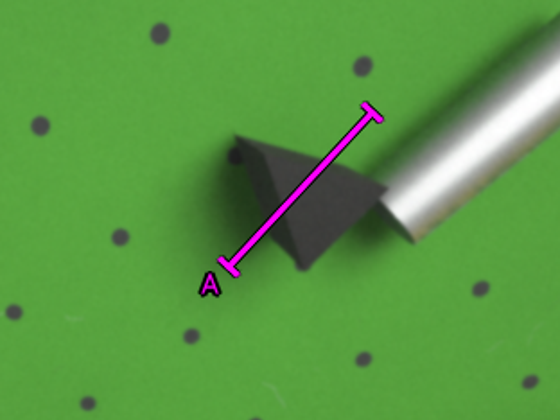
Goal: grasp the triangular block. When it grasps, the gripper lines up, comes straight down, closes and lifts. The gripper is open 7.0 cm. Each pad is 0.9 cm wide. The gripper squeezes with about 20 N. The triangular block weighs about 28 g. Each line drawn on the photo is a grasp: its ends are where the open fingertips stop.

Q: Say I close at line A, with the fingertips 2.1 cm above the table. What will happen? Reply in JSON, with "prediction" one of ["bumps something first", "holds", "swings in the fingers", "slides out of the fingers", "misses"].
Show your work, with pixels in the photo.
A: Open fingertips: [228, 266] and [372, 112]
Way in: clear.
The fingers overlap it by 2.1 cm from their tips.
Width at the pads: 2.8 cm
Once gripped, the pads press on it about 25° from head-on.
Weight: about 28 g
Center of mass: [299, 192], 0.0 cm horizontally from the middle of where it's gripped
The pads can hold that.
Answer: {"prediction": "holds"}
